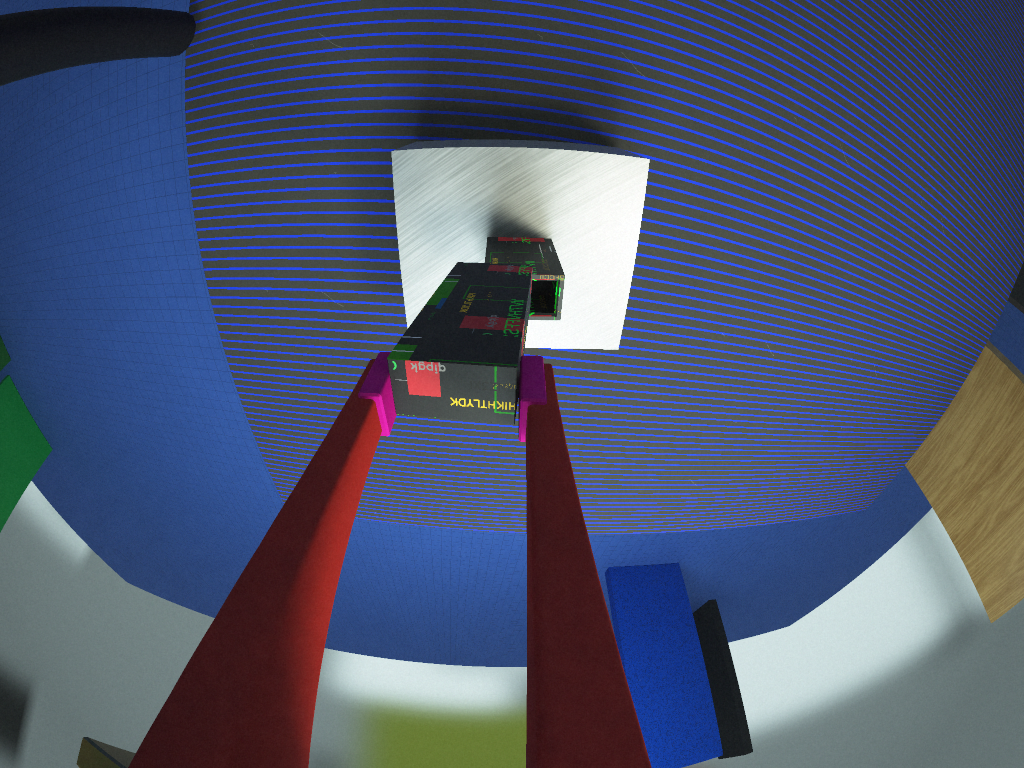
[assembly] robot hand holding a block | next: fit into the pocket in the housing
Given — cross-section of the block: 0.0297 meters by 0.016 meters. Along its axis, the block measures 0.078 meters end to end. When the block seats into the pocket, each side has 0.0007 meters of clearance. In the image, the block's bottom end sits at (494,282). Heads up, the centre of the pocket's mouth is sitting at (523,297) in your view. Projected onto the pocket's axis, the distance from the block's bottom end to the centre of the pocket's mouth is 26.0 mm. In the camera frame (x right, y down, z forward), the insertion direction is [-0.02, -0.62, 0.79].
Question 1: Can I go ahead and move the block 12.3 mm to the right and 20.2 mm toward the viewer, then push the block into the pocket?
Not yet. That move goes the wrong way. Tilt the block's back end 6 degrees to the right and 5 degrees away from the viewer, pivoting on its tip. Shift the block 12.3 mm to the right and 20.2 mm away from the viewer. Then push it straight in.
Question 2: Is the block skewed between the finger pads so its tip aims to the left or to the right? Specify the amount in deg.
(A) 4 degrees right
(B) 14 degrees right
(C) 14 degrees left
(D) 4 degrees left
A
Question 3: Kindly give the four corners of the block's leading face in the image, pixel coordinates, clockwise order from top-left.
(457,261), (532,265), (530,303), (458,299)
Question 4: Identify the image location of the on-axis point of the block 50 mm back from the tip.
(472,337)
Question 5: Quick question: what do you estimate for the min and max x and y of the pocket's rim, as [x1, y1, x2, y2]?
[491, 280, 557, 314]
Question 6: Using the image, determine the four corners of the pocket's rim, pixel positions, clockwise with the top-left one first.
(491,280), (557,282), (554,314), (491,313)
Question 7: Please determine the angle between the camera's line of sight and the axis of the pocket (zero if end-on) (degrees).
26 degrees
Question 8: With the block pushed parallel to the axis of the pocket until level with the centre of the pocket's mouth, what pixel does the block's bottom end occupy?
(495,259)
